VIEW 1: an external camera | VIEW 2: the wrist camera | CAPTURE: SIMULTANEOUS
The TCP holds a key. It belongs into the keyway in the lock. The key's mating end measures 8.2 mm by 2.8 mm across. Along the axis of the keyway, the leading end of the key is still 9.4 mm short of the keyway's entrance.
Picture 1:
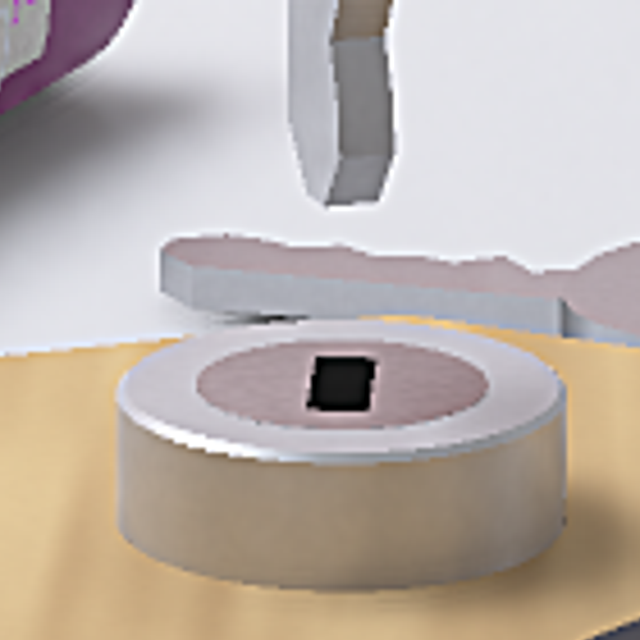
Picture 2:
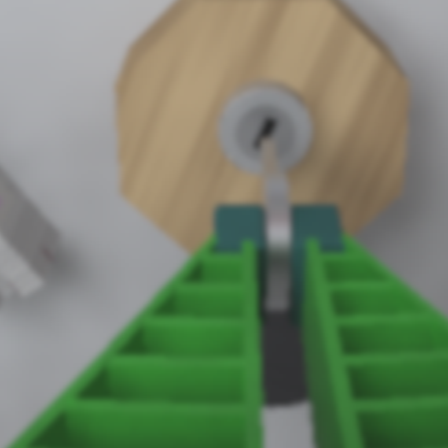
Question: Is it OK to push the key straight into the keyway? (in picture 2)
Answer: No. Turn the key 22 degrees clockwise, as seen from its tail end. Then slide it straight in.
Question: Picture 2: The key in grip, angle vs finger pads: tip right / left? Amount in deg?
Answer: 0 degrees
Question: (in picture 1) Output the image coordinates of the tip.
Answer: x=342, y=197
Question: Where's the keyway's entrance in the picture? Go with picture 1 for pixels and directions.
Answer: x=341, y=384
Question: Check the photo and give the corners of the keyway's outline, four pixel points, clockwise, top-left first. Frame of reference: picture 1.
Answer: x=315, y=357, x=377, y=358, x=368, y=412, x=305, y=411
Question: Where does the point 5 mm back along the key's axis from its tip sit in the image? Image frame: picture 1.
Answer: x=343, y=96
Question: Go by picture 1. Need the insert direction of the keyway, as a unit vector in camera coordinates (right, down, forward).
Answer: [0.02, 0.92, 0.40]
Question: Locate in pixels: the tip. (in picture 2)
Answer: x=266, y=150
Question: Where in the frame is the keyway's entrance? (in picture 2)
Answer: x=265, y=133
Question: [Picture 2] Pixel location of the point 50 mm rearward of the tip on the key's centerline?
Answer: x=278, y=271
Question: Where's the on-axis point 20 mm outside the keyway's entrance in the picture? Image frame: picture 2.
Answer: x=269, y=171
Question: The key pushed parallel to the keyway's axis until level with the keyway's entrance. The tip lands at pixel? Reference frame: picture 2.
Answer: x=265, y=133
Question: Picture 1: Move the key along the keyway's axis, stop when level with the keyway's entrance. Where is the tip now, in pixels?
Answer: x=340, y=384
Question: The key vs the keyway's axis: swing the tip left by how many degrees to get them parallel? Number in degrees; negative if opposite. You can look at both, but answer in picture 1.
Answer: 0
